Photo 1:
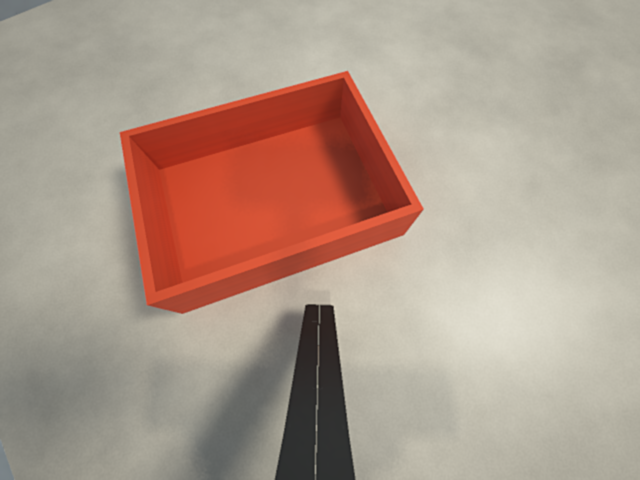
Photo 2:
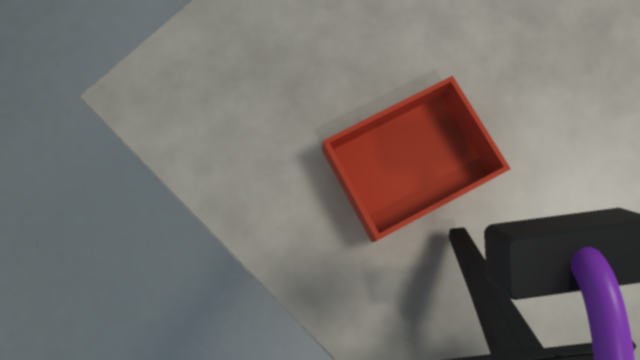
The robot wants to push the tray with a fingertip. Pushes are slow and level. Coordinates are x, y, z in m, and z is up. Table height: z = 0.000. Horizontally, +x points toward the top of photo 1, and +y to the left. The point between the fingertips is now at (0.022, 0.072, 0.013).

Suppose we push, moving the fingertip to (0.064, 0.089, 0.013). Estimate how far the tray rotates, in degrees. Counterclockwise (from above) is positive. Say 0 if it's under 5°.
0

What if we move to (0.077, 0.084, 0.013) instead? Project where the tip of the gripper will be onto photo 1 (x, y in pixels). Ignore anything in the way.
(297, 201)

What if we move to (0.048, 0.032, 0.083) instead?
(478, 172)

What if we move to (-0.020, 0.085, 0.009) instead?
(287, 416)

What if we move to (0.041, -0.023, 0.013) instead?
(520, 269)
